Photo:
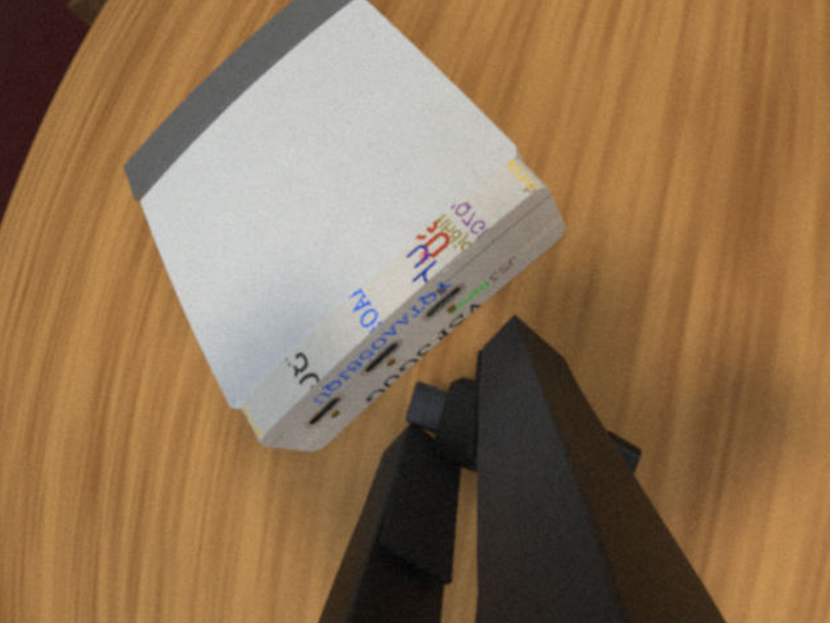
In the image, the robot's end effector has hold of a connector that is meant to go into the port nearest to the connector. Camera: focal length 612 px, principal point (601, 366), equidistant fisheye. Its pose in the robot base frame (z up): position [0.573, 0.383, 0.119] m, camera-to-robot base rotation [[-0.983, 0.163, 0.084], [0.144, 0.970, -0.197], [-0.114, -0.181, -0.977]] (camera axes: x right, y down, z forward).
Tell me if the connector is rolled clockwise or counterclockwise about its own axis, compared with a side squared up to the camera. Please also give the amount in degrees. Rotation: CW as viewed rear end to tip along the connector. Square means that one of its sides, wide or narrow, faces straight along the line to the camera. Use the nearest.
counterclockwise, 17 degrees

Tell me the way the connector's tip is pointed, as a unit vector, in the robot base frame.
[0.87, -0.48, 0.13]

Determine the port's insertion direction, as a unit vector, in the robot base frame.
[0.52, -0.85, 0.00]

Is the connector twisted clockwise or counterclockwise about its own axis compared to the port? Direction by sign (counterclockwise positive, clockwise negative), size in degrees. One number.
13

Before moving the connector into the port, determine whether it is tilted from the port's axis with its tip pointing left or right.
left

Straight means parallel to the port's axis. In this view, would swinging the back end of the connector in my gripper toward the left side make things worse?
No
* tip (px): (412, 401)
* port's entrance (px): (381, 357)
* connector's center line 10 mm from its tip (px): (460, 420)
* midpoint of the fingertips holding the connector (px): (469, 407)
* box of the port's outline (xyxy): [365, 342, 398, 372]
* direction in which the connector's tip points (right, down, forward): [-0.94, -0.34, 0.04]
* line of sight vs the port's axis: 64 degrees
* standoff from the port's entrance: 11.0 mm
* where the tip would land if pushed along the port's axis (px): (381, 357)
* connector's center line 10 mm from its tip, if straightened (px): (442, 442)
